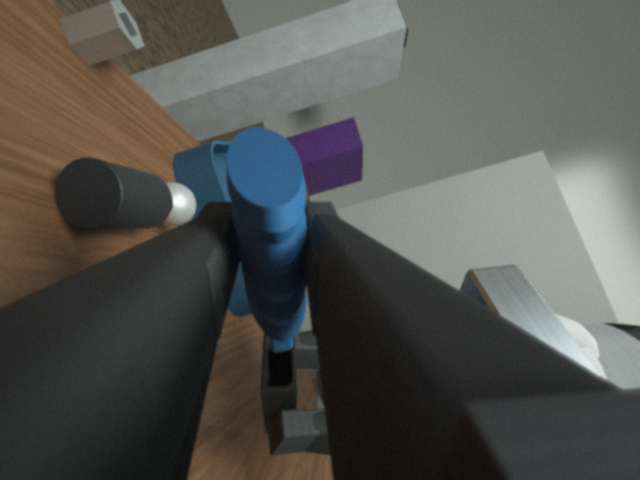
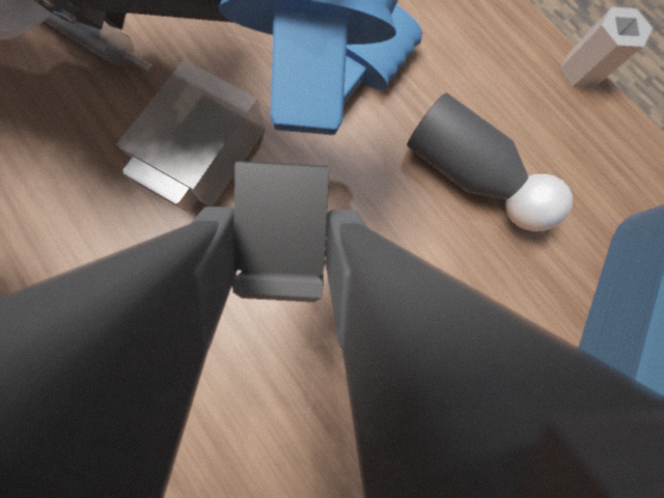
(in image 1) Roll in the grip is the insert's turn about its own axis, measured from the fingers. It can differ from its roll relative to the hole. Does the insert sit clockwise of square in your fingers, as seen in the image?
No
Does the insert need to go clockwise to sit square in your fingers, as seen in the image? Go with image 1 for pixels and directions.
Yes
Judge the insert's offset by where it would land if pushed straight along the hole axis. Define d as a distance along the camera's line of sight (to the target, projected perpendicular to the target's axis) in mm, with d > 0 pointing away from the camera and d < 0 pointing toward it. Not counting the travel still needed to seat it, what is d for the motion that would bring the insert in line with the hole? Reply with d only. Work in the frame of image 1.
-5
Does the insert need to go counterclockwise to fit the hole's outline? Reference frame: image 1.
No
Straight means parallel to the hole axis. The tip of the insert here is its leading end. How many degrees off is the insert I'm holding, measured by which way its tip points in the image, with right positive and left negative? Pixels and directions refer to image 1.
2°
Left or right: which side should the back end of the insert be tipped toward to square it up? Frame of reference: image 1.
Right
